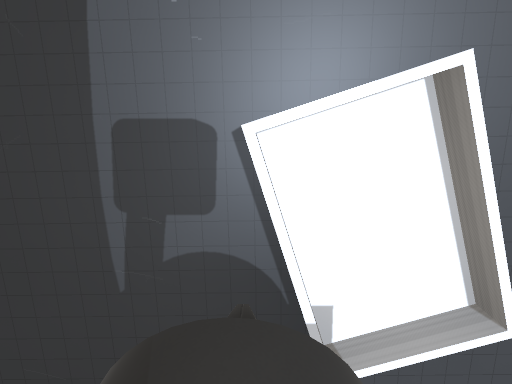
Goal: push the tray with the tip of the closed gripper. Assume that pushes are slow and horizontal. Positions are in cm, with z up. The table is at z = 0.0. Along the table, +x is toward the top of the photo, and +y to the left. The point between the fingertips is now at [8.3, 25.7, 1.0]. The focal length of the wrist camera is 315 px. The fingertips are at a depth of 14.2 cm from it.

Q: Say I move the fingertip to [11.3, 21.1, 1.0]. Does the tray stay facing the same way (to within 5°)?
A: Yes.

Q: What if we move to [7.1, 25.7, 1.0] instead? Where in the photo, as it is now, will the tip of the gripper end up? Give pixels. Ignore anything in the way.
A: [243, 331]

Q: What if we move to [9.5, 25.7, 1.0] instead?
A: [242, 282]

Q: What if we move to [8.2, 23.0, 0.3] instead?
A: [300, 301]
